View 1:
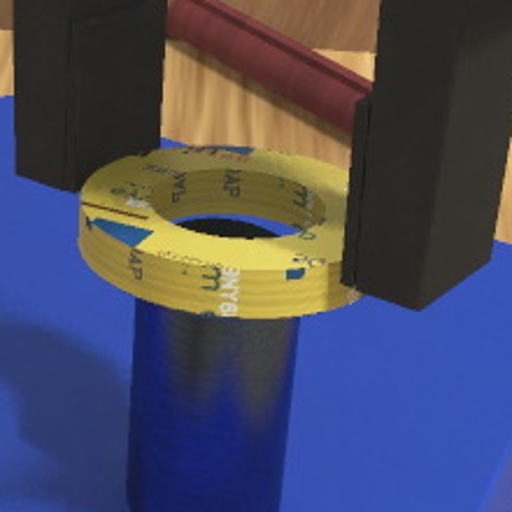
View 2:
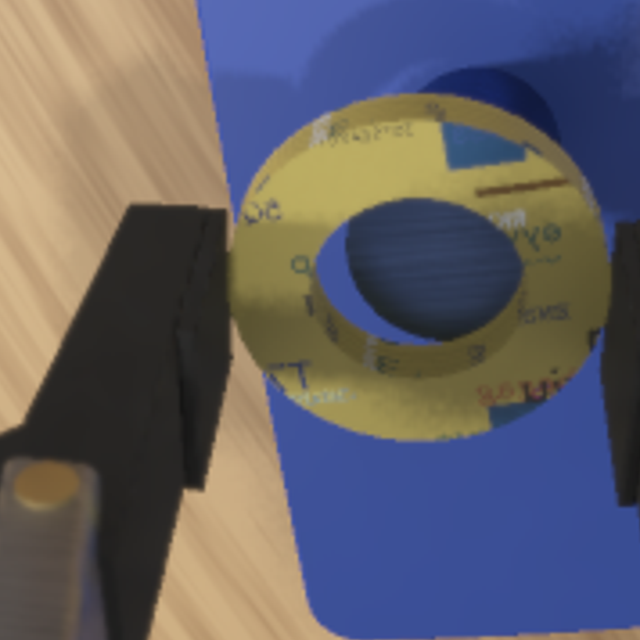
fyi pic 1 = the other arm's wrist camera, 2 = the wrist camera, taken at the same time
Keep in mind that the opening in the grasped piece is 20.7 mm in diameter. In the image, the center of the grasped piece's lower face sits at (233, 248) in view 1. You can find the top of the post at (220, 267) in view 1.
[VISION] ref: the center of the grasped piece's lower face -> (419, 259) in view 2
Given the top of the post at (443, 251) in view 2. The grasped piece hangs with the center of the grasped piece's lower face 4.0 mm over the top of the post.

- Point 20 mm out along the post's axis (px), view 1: (231, 126)
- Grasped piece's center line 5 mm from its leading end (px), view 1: (235, 209)
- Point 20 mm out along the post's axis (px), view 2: (416, 332)
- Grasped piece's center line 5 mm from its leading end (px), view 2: (418, 286)
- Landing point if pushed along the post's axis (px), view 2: (425, 244)
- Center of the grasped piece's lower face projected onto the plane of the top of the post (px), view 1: (231, 275)

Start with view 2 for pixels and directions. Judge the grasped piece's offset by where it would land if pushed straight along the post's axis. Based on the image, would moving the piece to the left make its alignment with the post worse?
Yes

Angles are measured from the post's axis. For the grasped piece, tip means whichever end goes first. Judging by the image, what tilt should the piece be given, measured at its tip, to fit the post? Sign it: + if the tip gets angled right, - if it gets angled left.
9°

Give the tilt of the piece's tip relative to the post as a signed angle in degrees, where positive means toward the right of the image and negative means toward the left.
-9°

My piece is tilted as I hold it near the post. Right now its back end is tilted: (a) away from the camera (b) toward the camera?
a

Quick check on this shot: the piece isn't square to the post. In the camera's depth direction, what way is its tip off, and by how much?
Toward the camera, 8°

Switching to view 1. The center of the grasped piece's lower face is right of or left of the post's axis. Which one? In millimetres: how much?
Right, 1.3 mm

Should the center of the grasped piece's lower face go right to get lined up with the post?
No
